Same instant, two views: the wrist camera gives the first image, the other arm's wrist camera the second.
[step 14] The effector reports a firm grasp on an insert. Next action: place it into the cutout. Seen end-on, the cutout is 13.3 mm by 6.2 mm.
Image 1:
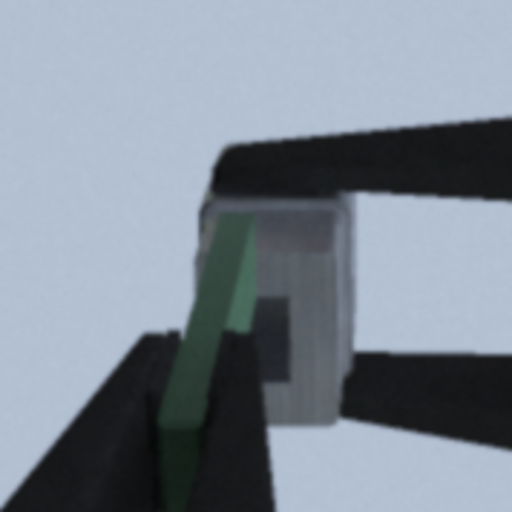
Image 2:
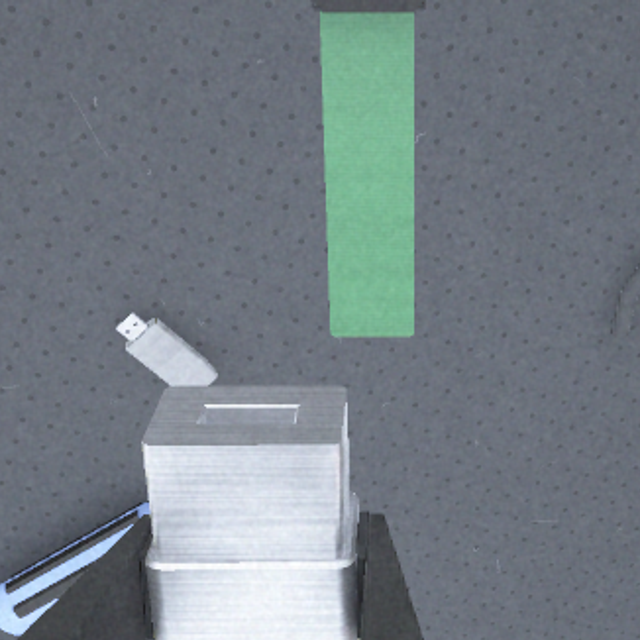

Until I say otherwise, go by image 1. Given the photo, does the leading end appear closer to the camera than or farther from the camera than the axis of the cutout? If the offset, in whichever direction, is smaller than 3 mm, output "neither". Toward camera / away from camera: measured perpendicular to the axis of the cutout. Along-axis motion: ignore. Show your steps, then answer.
Image 1: leading end at (239, 252), cutout at (267, 341)
Image 2: leading end at (372, 332), cutout at (249, 413)
Let g be the gap along the axis, d the offset away from image 1's camera, and s the offset to the right in image 1
s ≈ -6.5 mm
In image 1 it looks -11.1 mm out along the axis: 0.4 g + 0.91 d + 0.03 s = -11.1
In image 2 it looks 10.4 mm out along the axis: 0.91 g + 0.15 d - 0.39 s = 10.4
Solving: g = 11.4 mm, d = -17.0 mm
So: closer
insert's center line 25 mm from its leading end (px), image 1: (220, 324)
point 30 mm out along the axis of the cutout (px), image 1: (250, 433)
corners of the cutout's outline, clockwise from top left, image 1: (244, 298), (287, 298), (289, 383), (247, 383)
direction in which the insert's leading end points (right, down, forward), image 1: [-0.02, -0.36, 0.93]
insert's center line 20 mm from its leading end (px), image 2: (370, 192)
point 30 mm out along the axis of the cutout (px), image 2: (234, 208)
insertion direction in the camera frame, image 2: [0.00, 0.89, 0.46]
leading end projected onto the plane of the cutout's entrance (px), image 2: (373, 406)
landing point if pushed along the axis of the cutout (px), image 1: (246, 224)

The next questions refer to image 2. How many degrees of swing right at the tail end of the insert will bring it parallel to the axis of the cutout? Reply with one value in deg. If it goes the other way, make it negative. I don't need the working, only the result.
0
